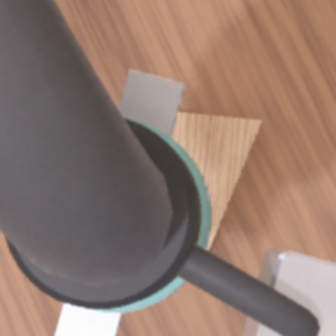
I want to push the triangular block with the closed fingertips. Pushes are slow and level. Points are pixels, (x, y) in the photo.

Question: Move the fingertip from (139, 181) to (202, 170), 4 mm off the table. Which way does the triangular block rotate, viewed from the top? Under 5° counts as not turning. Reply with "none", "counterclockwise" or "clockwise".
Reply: none
